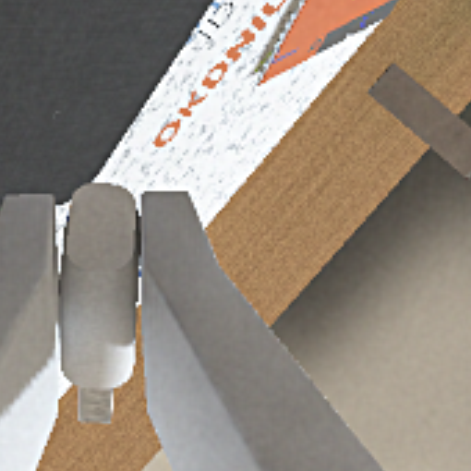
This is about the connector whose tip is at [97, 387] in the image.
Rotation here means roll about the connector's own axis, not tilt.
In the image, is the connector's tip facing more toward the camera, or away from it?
Away
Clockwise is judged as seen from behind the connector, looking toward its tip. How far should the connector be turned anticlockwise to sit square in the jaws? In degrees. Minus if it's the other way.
5
